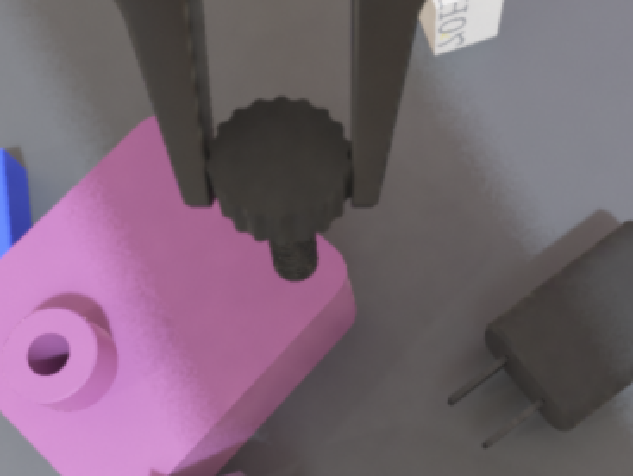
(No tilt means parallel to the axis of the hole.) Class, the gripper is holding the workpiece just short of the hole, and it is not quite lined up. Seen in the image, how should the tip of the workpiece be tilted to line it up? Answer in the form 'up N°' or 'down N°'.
up 7°

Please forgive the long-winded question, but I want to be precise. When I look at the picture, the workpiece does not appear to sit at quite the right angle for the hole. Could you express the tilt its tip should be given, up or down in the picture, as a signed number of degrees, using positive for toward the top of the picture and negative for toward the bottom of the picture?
+7°

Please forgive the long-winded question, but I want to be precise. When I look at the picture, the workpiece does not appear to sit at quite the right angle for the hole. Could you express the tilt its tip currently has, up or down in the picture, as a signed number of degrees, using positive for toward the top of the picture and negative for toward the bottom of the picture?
-7°

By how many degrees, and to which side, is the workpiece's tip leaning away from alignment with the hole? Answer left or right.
5 degrees, left

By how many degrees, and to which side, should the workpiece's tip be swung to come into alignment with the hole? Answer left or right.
5 degrees, right

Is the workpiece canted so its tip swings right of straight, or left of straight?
Left

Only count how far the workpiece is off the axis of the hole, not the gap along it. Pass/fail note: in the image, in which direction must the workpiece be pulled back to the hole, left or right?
Left

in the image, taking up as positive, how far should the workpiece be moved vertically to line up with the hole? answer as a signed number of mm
-9.7 mm
